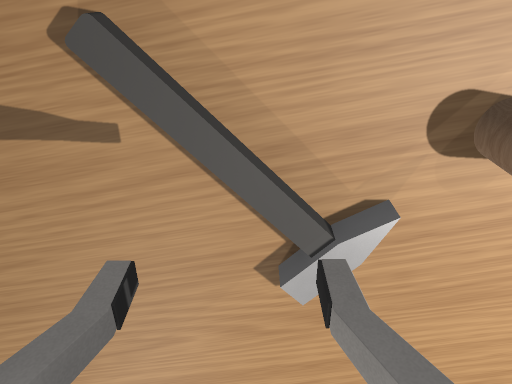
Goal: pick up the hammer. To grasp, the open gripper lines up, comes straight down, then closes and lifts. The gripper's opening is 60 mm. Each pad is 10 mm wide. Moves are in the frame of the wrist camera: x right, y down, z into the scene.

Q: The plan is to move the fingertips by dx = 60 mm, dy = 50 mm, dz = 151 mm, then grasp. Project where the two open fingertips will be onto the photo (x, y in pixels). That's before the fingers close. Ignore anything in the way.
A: [283, 296] and [364, 295]

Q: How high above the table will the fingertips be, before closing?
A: 10 mm

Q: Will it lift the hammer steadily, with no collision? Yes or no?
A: No
